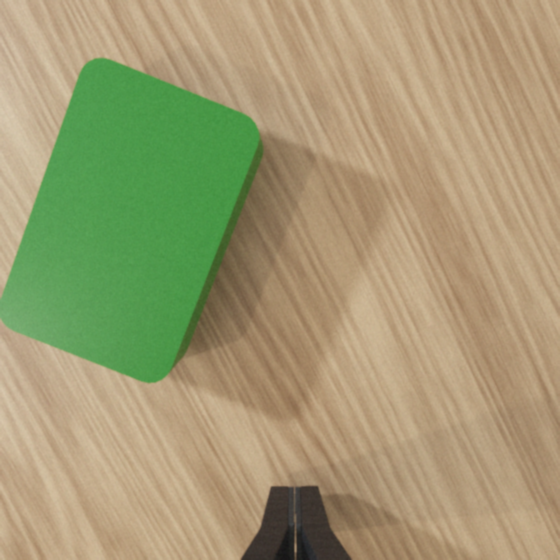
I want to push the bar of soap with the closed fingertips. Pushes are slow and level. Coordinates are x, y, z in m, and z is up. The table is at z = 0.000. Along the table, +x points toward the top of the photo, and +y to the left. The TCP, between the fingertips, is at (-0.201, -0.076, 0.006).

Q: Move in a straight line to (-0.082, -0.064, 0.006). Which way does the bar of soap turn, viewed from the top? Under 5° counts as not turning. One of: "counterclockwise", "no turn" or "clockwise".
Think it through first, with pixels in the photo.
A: The push goes from (294, 516) to (252, 125).
In the photo, it goes mostly up.
The center of mass is at (138, 225). Projected to the push's height, it's at (143, 225).
The push's line passes right of the center of mass.
Pushing up, right of the center of mass, turns it counterclockwise.
Answer: counterclockwise

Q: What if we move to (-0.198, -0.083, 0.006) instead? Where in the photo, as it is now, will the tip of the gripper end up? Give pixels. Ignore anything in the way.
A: (316, 509)

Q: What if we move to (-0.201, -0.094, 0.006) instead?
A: (350, 517)
